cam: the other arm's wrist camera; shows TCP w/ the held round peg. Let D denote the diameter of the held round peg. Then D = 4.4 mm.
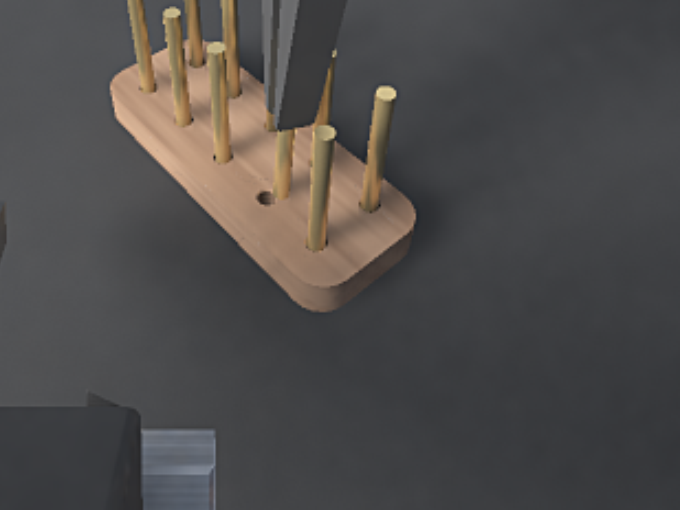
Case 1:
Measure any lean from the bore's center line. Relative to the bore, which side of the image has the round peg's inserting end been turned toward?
Left
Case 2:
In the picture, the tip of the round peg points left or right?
left
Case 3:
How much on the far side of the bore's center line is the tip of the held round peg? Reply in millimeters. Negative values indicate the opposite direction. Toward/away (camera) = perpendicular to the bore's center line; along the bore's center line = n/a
1
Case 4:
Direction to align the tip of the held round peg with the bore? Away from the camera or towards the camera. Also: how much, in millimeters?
towards, 1 mm
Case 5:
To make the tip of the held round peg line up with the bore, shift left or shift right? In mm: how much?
left, 4 mm
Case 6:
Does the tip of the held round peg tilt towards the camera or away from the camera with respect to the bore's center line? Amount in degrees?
towards, 2.1°
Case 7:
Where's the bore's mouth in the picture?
(266, 197)
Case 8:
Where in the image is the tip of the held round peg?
(281, 193)
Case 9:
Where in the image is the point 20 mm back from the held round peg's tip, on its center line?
(285, 137)
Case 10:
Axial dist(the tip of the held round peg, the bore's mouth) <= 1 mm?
yes
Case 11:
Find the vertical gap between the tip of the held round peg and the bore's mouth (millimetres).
0 mm
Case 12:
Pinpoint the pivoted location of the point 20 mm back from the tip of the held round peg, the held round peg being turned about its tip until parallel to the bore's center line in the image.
(282, 139)
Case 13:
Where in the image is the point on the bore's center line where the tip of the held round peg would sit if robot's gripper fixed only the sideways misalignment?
(266, 196)
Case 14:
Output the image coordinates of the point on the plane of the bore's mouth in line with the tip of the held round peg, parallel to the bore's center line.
(281, 193)
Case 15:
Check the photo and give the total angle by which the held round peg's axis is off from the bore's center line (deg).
3.2°
